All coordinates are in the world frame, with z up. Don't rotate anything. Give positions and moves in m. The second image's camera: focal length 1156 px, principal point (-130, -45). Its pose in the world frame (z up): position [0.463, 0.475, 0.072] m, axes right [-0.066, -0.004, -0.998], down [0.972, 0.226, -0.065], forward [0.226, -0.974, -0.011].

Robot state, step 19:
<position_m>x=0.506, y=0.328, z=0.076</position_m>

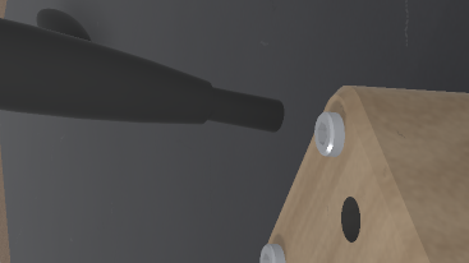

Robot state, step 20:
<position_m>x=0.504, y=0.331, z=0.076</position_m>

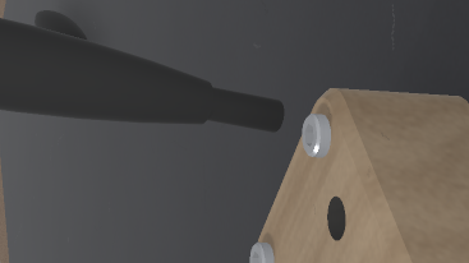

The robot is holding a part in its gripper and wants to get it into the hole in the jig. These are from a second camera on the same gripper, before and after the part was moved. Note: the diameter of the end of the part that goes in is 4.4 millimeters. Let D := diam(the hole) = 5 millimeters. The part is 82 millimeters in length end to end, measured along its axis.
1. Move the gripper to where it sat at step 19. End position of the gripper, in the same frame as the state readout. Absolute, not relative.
x=0.506, y=0.328, z=0.076
